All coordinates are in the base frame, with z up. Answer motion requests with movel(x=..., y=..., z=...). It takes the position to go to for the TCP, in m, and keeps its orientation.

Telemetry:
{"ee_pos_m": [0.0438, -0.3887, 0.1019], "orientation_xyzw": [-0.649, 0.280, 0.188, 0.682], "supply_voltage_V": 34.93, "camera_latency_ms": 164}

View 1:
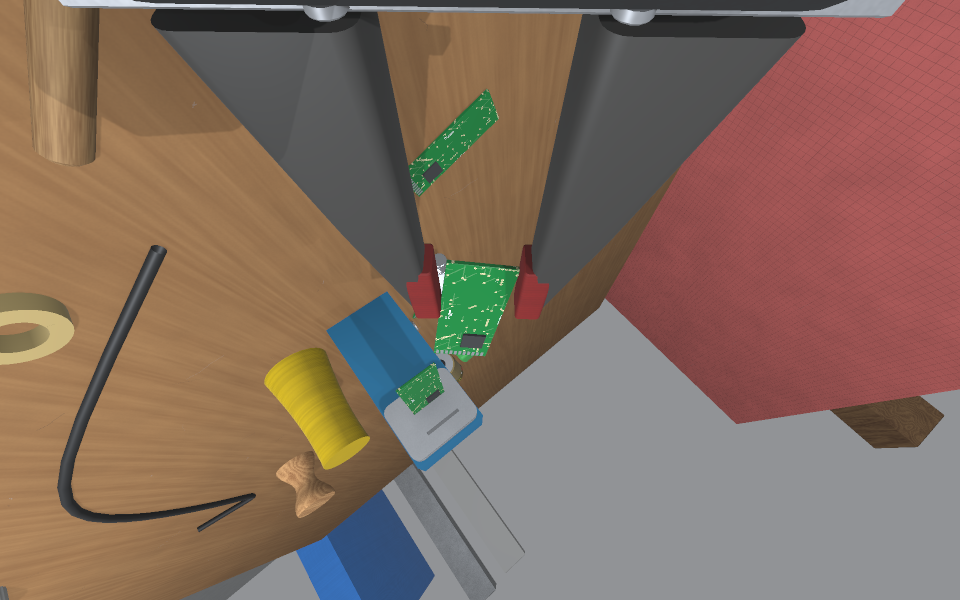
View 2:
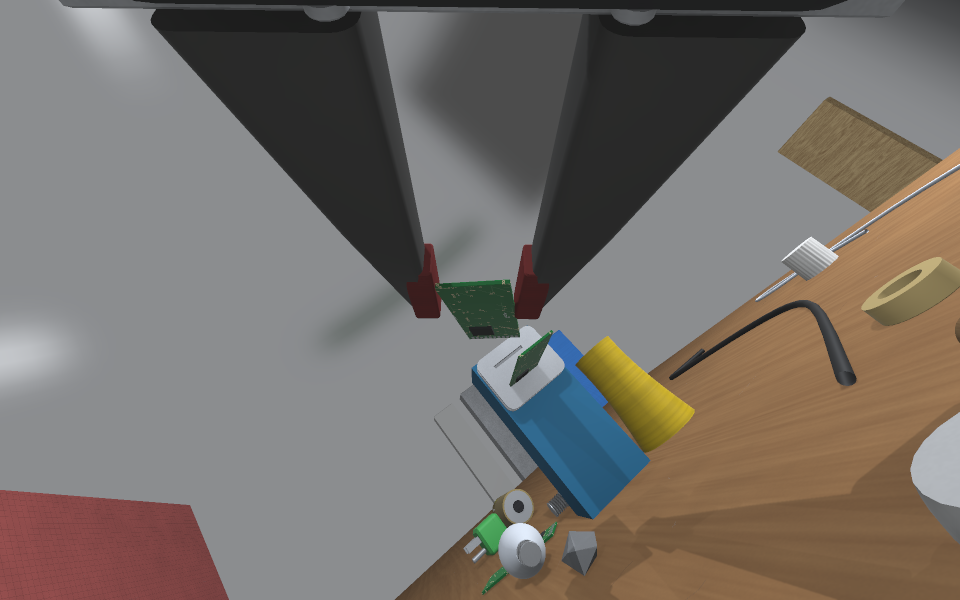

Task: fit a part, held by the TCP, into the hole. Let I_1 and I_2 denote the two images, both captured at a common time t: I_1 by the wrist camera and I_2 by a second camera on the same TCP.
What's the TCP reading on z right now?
0.1019

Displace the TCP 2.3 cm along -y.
movel(x=0.0438, y=-0.4117, z=0.1019)
